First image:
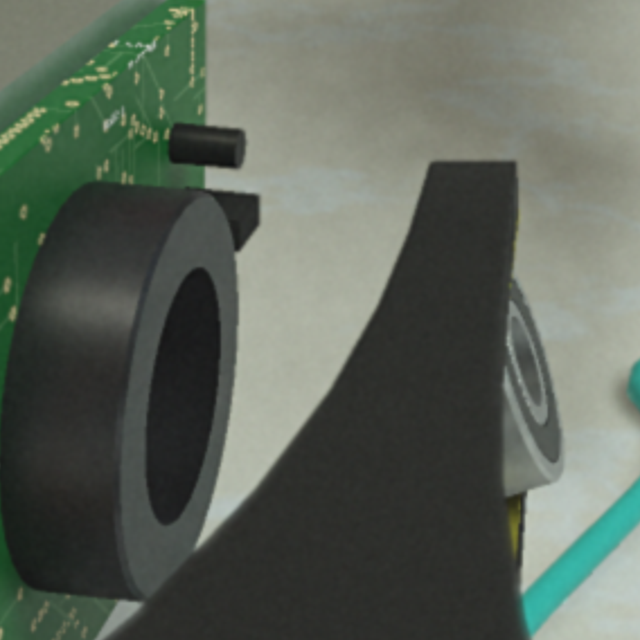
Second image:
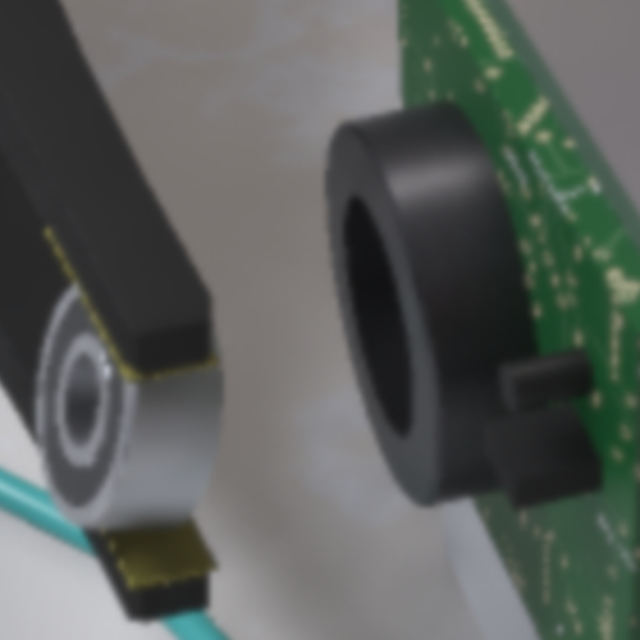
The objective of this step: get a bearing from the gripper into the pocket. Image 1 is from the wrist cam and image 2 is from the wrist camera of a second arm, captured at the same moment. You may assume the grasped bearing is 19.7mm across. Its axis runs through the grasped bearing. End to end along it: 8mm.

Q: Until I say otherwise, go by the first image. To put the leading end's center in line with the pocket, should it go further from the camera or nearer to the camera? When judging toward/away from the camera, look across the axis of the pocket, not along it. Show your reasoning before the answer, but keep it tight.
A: The first image: leading end at [435, 387], pocket at [185, 395]
The second image: leading end at [170, 406], pocket at [378, 317]
Let g be the gap along the axis, d the offset away from the first image's camera, and s the offset downward in the first image
s ≈ -2.7 mm
In the first image it looks 19.3 mm out along the axis: 0.97 g + 0.25 d = 19.3
In the second image it looks 3.2 mm across the axis (down is positive): 0.91 d + 0.42 s = 3.2
Solving: g = 18.7 mm, d = 4.8 mm
Final answer: nearer
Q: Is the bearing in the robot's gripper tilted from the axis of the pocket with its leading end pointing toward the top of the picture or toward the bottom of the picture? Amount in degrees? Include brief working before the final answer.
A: Leading end at [435, 387]
10 mm back along its center line: [554, 352]
If it were straight, that would be at [560, 400]
The difference has a component of 46.8 px toward the top of the picture
At about 12.65 px/mm, that's 46.8 / 12.65 = 3.7 mm
Its tail end leans asin(3.7 / 10) = 22° that way, so its leading end points toward the bottom of the picture
Final answer: down, 22°
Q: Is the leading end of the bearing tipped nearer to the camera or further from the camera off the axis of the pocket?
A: further
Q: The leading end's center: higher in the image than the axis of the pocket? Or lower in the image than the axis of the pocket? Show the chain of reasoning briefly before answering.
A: Leading end at [435, 387], pocket at [185, 395]
Gap along the axis ≈ 18.7 mm
Pushed straight in, it lands at [205, 363]
Its miss has a component of 34.0 px toward the top of the picture
Scale that way ≈ 12.75 px/mm
Offset = 34.0 / 12.75 = 2.7 mm
Final answer: higher
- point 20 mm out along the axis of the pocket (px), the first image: [440, 422]
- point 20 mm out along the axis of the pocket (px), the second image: [139, 371]
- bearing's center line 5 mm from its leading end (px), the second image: [112, 402]
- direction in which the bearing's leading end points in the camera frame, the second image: [0.92, 0.02, 0.40]
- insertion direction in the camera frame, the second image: [0.97, -0.23, 0.09]
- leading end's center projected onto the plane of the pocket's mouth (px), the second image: [397, 354]
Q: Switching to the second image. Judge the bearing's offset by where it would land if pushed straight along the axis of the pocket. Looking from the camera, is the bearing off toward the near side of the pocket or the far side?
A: Near side
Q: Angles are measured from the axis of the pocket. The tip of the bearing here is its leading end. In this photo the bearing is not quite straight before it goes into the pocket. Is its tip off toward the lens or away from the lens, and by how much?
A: Away from the lens, 17°
